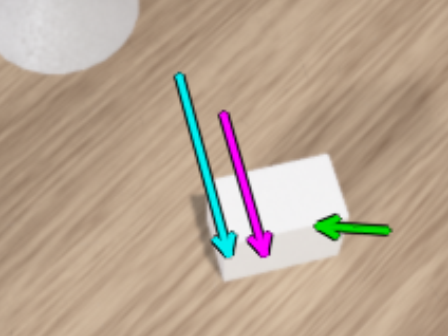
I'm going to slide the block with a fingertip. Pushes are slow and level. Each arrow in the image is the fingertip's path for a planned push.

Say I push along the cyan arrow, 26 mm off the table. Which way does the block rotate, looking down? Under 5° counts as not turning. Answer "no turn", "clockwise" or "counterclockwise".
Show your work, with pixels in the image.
The push goes from [179, 76] to [228, 253].
In the image, it goes mostly down.
The center of mass is at [274, 219]. Projected to the push's height, it's at [276, 207].
The push's line passes left of the center of mass.
Pushing down, left of the center of mass, turns it counterclockwise.
Answer: counterclockwise
